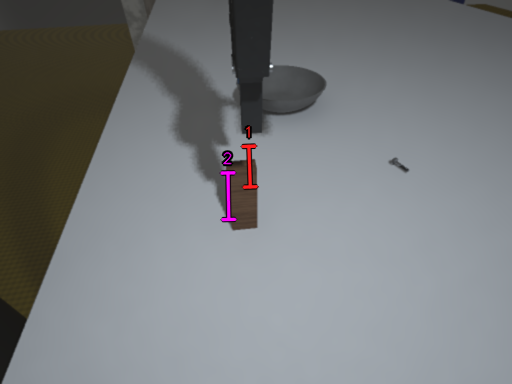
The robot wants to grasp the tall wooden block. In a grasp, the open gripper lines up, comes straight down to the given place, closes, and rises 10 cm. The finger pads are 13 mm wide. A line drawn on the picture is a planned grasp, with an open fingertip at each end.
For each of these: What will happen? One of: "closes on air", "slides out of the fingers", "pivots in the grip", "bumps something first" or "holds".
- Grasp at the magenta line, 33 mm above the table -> holds
